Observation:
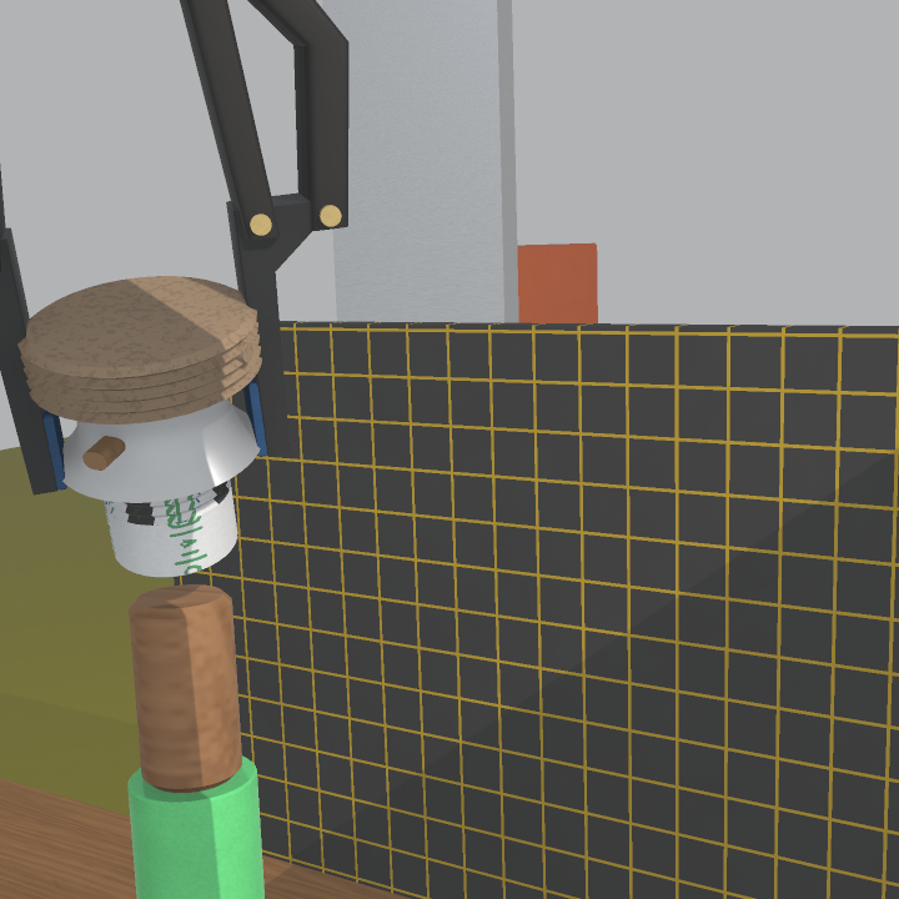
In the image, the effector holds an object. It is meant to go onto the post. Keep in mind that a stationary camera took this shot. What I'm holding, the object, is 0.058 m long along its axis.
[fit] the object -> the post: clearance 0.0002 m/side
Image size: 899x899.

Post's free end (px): (180, 596)
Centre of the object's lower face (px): (176, 541)
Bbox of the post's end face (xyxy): [136, 584, 222, 608]
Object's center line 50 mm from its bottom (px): (144, 352)
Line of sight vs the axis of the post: 74 degrees
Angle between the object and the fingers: 12 degrees
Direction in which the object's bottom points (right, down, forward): [0.03, 0.86, 0.51]
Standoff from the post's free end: 14.1 mm
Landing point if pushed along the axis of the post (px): (180, 598)

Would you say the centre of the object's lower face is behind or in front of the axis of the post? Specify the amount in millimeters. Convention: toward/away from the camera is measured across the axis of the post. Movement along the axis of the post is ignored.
In front, 2.4 mm

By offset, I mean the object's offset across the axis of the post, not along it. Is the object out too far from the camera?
No

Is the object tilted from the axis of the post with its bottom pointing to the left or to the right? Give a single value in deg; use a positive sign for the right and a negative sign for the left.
5

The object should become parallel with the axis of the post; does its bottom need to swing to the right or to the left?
Left

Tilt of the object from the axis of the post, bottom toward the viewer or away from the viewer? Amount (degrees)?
Away, 21 degrees

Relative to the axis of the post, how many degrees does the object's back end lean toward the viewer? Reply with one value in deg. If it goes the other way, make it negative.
21
